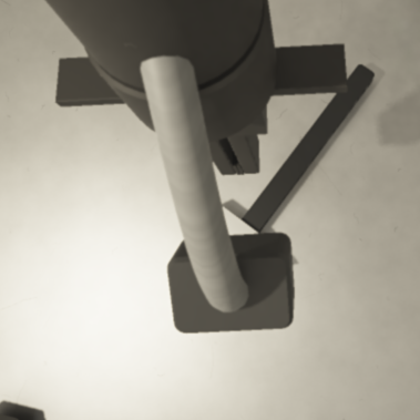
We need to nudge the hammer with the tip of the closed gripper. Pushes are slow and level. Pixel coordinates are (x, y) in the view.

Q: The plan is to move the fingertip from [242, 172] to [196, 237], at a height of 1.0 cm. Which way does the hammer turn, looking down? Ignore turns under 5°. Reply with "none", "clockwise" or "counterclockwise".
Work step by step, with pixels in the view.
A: In the view, it goes mostly down.
The center of mass is at [249, 222].
The push's line passes left of the center of mass.
Pushing down, left of the center of mass, turns it counterclockwise.
Answer: counterclockwise
